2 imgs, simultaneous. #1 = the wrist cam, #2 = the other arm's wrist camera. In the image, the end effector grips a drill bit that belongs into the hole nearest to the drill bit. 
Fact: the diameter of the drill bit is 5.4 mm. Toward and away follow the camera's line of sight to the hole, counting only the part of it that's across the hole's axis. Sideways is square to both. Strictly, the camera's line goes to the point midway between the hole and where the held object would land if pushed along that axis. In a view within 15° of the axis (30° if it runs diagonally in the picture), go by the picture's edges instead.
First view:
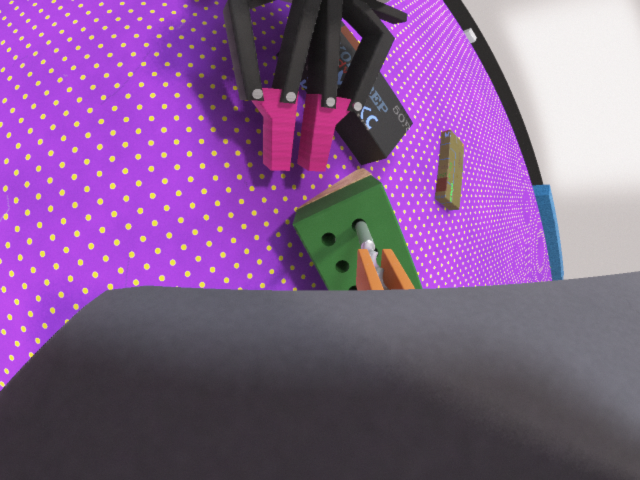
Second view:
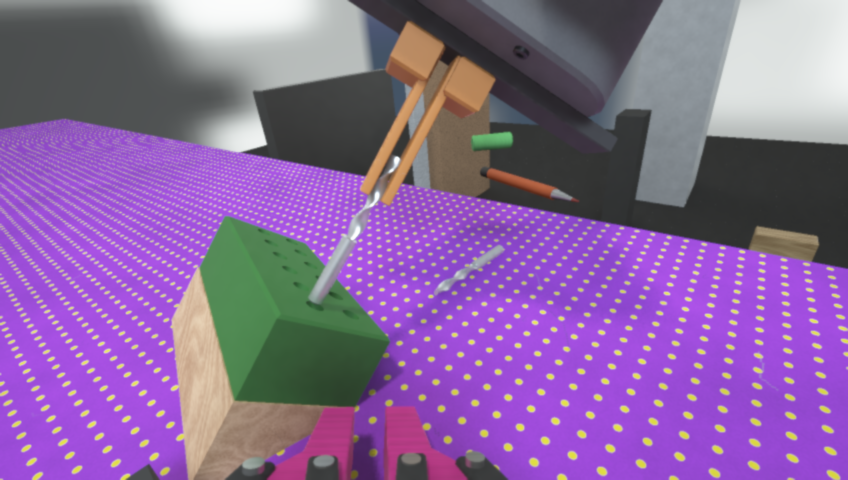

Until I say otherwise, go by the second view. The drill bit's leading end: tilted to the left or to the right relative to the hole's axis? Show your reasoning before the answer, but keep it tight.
Leading end at (314, 301)
50 mm back along its center line: (384, 178)
If it were straight, that would be at (380, 175)
The difference has a component of 5.3 px to the right
At about 2.94 px/mm, that's 5.3 / 2.94 = 1.8 mm
Its back end leans asin(1.8 / 50) = 2° that way, so its leading end points to the left
Answer: Left

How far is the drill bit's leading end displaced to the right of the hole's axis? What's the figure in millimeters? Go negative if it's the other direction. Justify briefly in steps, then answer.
Leading end at (314, 301), hole at (315, 305)
Gap along the axis ≈ 1.3 mm
Pushed straight in, it lands at (312, 304)
Its miss has a component of 2.5 px to the left
Scale that way ≈ 2.87 px/mm
Offset = 2.5 / 2.87 = 0.9 mm
Answer: -0.9
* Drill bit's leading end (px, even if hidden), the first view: (361, 226)
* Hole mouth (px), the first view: (359, 225)
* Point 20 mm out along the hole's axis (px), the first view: (365, 240)
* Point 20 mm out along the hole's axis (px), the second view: (340, 256)
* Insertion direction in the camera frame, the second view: [-0.47, 0.88, 0.07]
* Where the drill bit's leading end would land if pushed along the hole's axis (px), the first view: (360, 225)
